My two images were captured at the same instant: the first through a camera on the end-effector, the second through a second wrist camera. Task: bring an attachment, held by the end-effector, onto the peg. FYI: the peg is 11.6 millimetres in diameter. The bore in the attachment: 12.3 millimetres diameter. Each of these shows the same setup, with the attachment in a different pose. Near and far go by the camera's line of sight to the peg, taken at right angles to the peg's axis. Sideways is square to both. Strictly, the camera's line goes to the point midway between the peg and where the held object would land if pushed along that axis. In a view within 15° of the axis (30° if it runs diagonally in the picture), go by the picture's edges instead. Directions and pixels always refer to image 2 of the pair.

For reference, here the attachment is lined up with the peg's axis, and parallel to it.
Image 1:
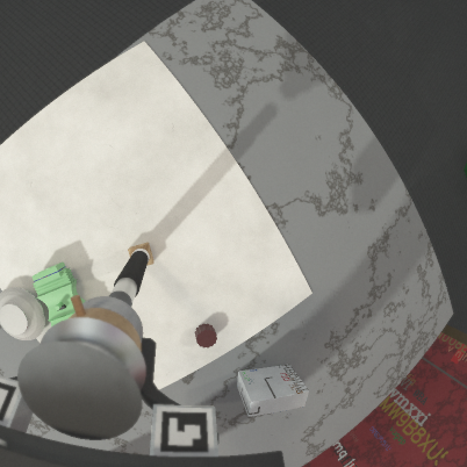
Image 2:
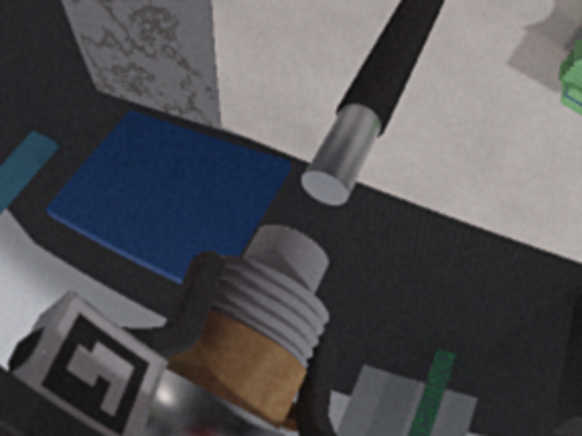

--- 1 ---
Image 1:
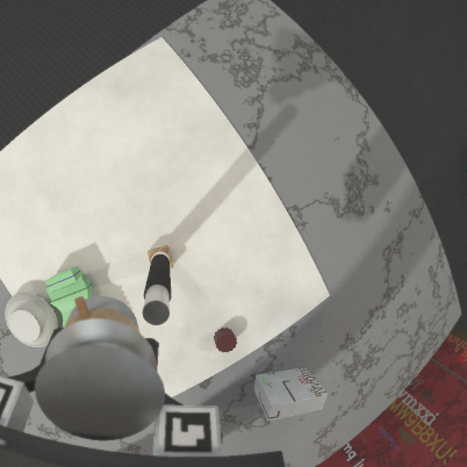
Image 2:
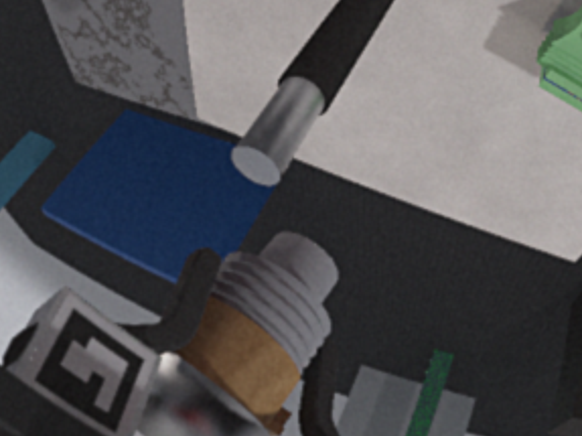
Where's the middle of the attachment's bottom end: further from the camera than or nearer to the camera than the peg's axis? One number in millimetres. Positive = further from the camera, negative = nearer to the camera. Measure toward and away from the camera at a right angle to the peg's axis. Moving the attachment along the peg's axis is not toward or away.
8.6
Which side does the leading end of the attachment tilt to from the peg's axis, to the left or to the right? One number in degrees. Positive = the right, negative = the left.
9.8
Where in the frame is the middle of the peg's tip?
(255, 166)
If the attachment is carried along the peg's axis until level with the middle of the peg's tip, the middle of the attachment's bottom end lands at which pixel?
(321, 227)

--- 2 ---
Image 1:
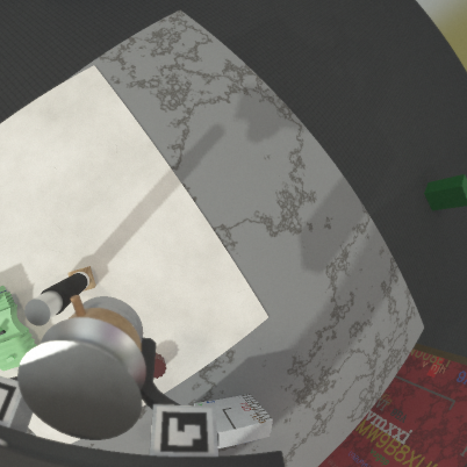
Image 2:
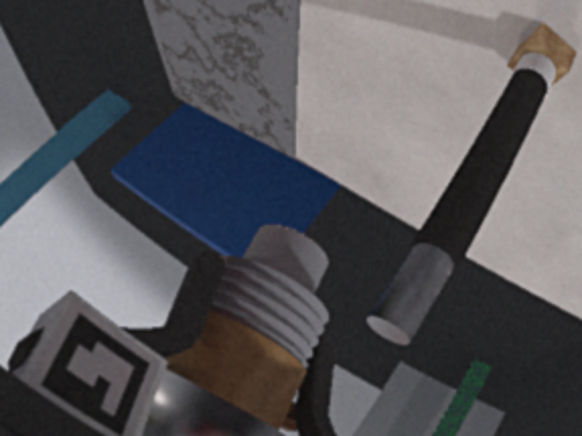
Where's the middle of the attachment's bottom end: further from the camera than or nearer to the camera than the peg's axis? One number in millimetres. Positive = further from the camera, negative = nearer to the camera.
-15.1
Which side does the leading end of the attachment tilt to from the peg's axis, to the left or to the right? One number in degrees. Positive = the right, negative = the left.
-10.5
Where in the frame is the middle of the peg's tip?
(388, 331)
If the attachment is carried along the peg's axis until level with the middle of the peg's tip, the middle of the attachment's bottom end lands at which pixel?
(297, 242)

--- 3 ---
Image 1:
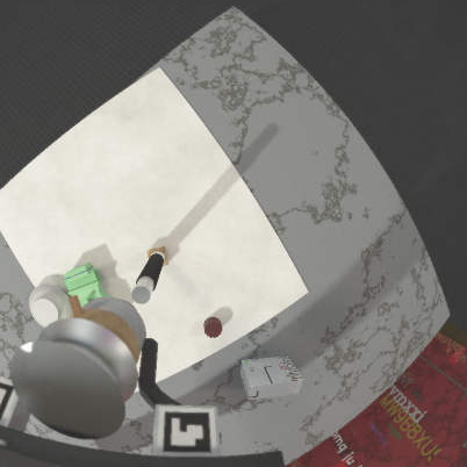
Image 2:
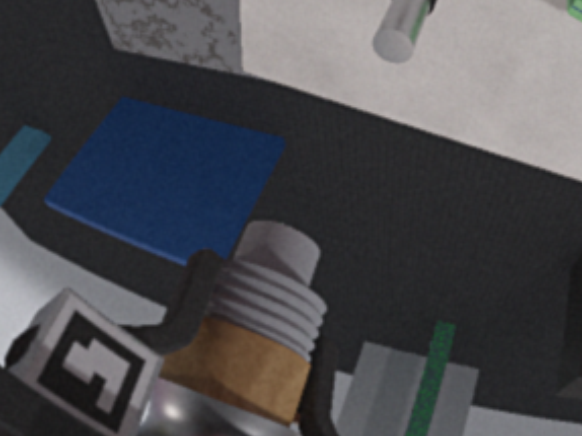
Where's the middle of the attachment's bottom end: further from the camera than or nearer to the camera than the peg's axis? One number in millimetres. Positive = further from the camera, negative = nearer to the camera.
9.7
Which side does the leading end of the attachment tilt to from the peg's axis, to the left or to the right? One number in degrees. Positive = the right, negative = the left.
-3.4
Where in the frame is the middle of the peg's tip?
(392, 46)
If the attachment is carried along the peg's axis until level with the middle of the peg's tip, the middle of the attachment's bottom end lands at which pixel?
(366, 63)

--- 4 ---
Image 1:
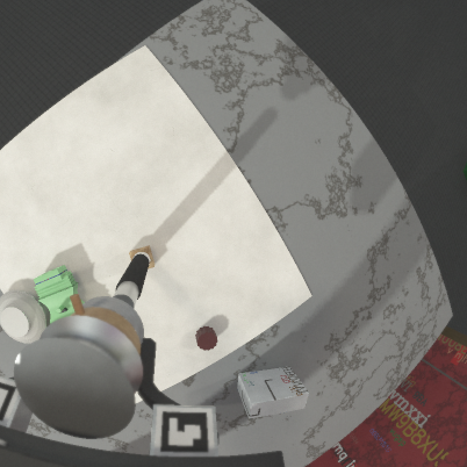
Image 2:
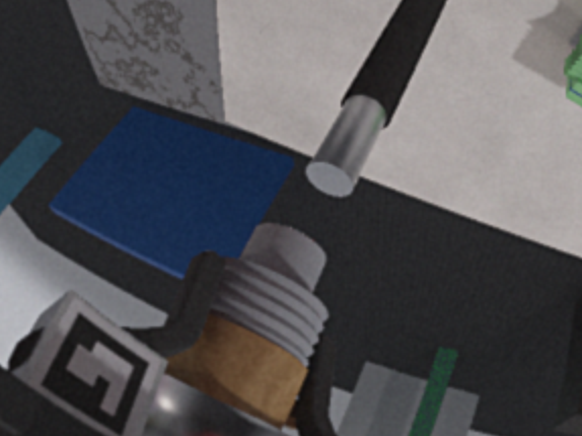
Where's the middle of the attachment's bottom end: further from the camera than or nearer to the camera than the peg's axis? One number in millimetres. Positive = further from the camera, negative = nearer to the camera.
1.5
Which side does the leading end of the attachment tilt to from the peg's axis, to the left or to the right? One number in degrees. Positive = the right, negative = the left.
-2.3
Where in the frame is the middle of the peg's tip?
(329, 179)
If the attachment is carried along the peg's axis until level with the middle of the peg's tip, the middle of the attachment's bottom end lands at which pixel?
(324, 181)
